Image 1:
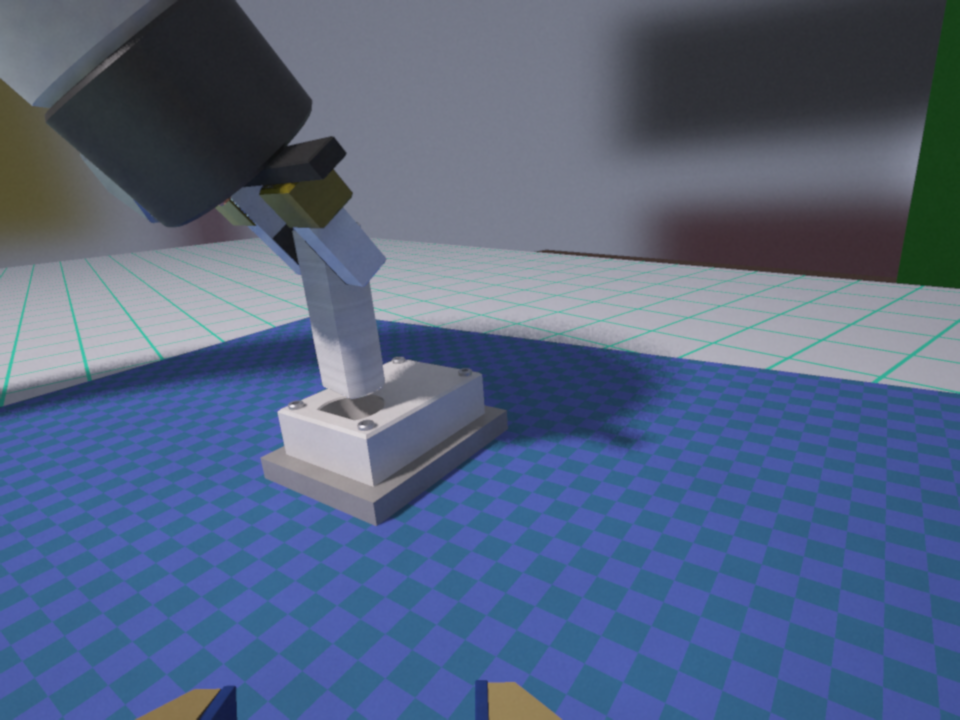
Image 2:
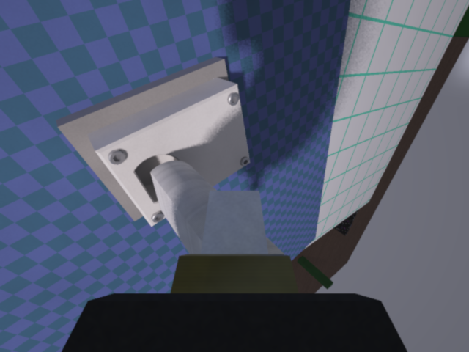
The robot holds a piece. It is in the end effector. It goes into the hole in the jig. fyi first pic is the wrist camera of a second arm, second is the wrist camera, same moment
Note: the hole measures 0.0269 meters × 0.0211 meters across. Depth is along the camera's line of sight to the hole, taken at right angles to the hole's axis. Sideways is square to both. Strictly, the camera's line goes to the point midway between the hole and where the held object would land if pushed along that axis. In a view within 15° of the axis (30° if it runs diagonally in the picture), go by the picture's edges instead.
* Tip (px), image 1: [352, 387]
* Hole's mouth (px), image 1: [350, 407]
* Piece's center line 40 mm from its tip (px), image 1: [335, 291]
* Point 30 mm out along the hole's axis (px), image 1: [339, 336]
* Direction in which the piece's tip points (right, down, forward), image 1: [0.09, 0.94, 0.32]
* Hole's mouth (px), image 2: [159, 179]
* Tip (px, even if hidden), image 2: [170, 184]
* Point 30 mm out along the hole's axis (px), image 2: [187, 214]
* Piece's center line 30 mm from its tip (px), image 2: [200, 221]
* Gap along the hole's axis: 7.6 mm
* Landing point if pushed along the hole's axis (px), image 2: [164, 177]
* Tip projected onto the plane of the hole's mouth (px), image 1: [355, 405]
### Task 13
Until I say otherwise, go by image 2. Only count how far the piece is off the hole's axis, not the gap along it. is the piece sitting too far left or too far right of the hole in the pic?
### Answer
too far right
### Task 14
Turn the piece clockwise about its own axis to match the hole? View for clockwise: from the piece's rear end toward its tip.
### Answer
No
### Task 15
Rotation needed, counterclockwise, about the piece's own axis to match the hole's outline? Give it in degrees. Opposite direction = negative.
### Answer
+12
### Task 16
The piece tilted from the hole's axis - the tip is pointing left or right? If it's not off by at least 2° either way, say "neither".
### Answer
neither
